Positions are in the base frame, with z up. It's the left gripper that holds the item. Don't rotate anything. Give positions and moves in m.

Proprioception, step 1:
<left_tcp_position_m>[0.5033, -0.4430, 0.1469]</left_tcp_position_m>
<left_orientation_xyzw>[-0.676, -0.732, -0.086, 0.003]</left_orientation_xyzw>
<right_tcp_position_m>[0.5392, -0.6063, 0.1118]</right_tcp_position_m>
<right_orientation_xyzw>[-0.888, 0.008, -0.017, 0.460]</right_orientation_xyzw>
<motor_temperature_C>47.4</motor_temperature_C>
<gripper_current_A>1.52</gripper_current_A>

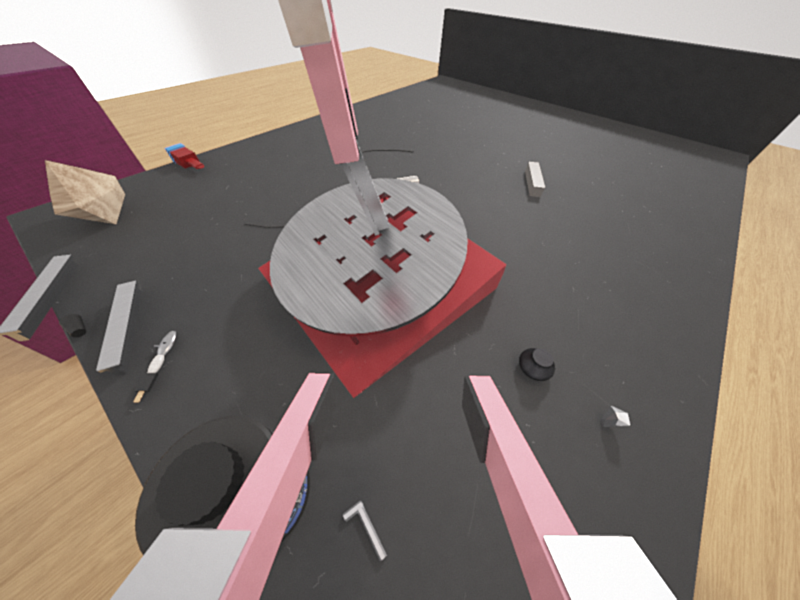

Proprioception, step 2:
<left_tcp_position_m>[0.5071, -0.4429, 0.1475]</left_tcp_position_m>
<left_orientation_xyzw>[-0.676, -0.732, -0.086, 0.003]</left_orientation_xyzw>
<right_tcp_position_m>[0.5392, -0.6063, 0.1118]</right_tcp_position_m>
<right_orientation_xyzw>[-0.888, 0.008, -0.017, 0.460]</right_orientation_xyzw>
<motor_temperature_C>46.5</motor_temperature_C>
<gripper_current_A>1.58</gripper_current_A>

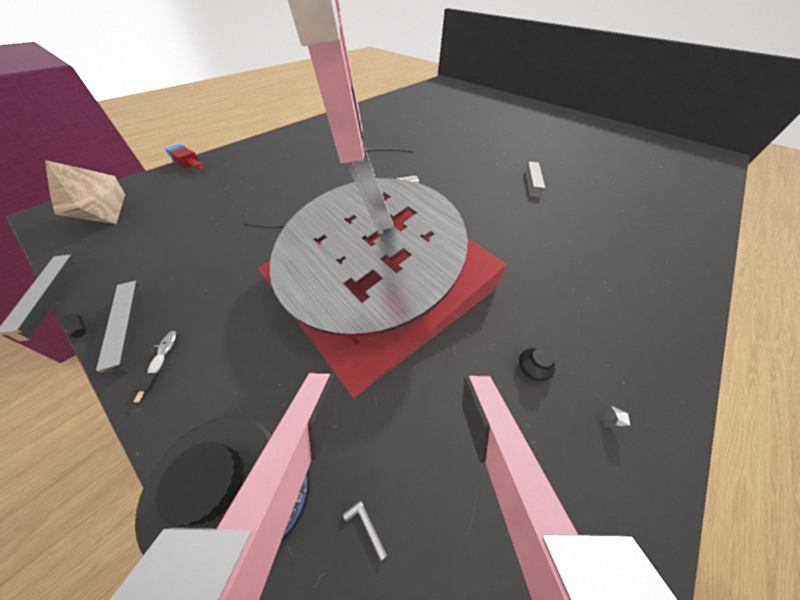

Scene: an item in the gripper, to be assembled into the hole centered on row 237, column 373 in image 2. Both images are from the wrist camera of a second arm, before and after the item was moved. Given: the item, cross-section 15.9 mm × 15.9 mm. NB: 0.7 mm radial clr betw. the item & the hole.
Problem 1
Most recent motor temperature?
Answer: 46.5 C
